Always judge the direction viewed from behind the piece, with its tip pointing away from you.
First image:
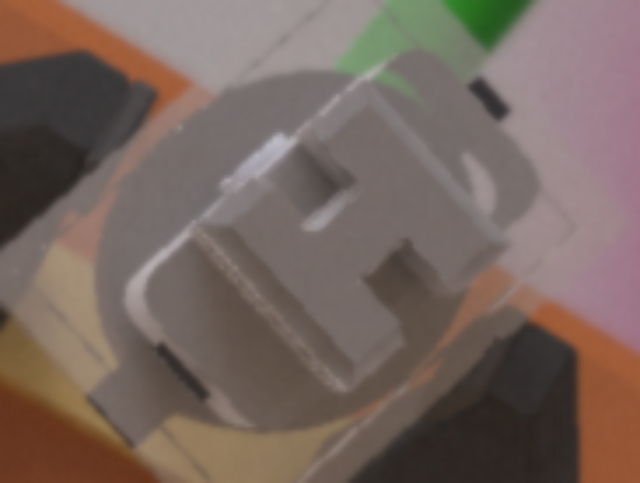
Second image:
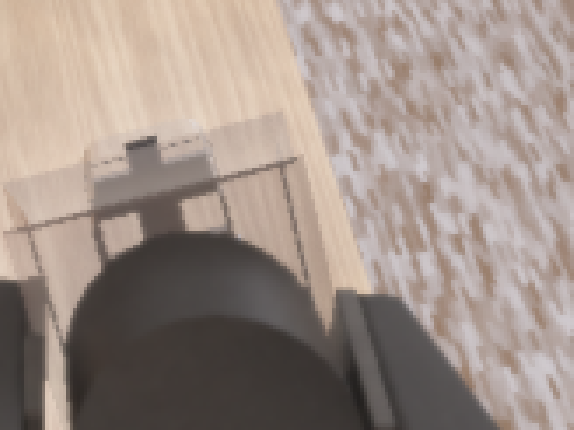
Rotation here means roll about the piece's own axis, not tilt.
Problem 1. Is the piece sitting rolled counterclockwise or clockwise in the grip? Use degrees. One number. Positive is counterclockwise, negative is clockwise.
17
